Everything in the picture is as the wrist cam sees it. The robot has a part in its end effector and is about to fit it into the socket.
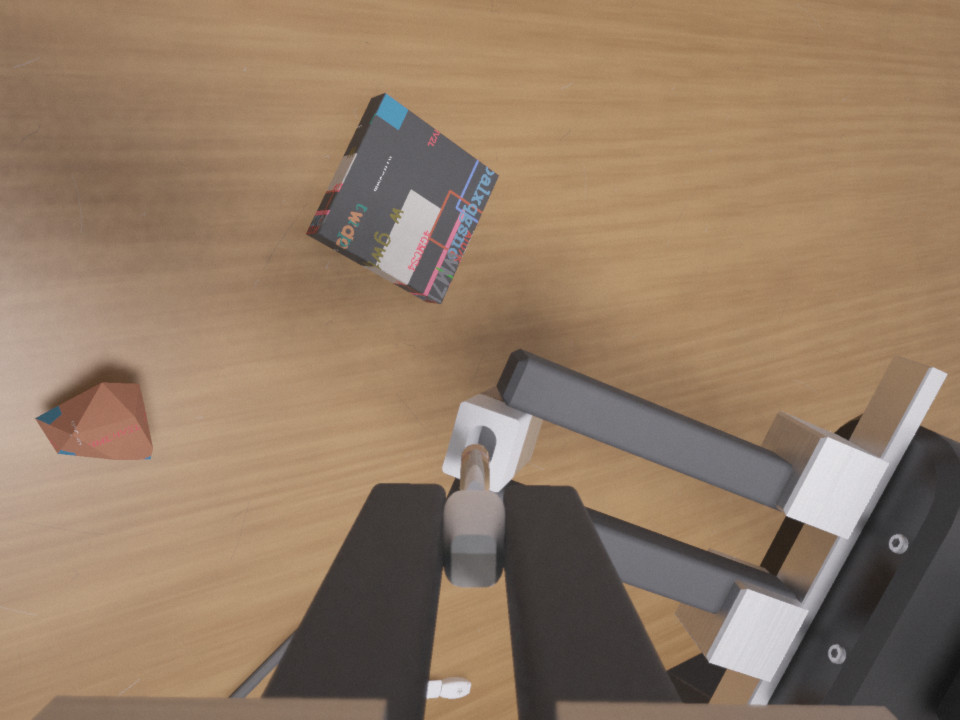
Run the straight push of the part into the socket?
No. Tilt the part's rear end 17° left, pivoting on its tip. Turn it 16° clockwise, as seen from its rear end. Shift the part 1.8 mm left and 1.8 mm up in the image. Then push it straight in.
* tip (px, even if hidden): (475, 464)
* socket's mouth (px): (480, 446)
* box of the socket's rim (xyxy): [463, 425, 496, 468]
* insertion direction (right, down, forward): [0.29, -0.10, 0.95]
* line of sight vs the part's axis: 13°
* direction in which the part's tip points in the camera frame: [0.00, -0.09, 1.00]
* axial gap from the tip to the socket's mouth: 10.1 mm
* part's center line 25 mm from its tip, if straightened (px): (438, 492)
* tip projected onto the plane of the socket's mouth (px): (487, 454)
